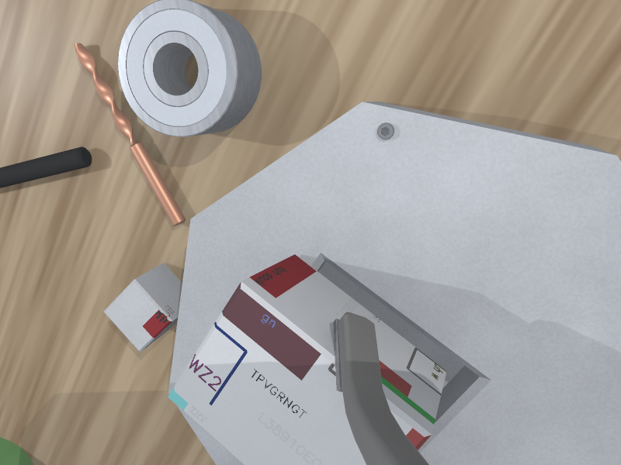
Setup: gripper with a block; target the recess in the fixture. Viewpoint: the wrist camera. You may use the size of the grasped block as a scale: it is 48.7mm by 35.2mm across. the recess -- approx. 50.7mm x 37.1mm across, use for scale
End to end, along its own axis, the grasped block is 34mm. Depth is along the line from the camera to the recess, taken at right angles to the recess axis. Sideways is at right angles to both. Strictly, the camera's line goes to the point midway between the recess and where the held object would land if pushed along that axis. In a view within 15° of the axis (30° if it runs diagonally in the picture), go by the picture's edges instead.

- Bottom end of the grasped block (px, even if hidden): (332, 358)
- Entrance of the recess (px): (359, 368)
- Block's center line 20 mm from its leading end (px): (307, 389)
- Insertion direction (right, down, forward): [0.28, -0.24, 0.93]
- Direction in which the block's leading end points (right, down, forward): [0.33, -0.14, 0.93]
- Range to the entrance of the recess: 15.0 cm
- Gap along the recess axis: 3.2 mm
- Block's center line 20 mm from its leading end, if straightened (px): (312, 397)
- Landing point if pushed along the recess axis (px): (335, 352)
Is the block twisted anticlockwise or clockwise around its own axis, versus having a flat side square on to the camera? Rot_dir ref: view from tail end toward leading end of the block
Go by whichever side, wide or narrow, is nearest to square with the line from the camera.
Anticlockwise
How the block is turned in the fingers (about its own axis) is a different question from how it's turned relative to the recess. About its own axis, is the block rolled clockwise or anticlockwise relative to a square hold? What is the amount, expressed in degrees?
1° anticlockwise
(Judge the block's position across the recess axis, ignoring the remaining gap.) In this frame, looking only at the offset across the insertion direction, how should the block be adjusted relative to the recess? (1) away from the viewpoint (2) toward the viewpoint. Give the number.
1
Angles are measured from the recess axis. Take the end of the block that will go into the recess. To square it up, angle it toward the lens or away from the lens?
Toward the lens
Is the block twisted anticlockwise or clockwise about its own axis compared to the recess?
Anticlockwise
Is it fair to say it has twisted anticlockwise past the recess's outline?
Yes
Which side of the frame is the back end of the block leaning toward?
Left
